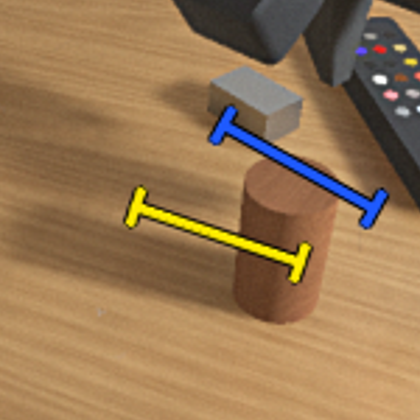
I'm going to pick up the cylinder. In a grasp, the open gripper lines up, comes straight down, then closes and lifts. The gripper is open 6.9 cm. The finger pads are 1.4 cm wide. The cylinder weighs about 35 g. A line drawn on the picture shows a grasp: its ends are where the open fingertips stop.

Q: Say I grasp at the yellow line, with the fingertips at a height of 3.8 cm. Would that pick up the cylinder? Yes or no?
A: No
